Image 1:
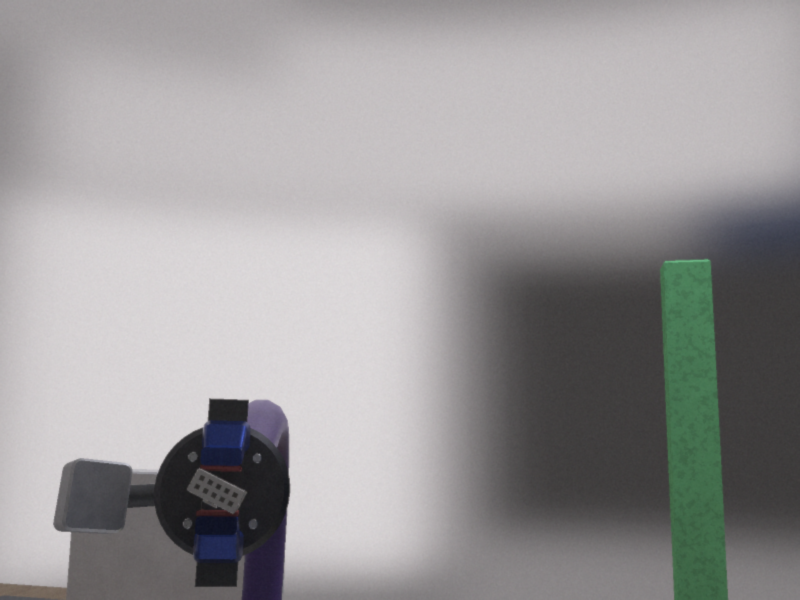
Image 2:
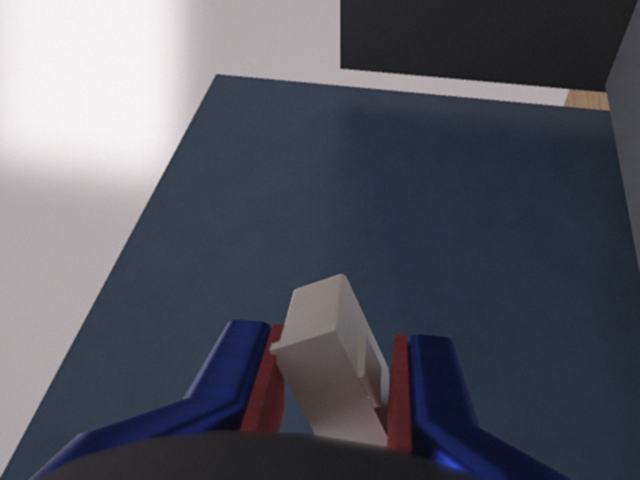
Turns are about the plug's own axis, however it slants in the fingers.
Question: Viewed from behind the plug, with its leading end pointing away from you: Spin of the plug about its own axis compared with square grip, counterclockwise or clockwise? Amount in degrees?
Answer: Counterclockwise, 25°
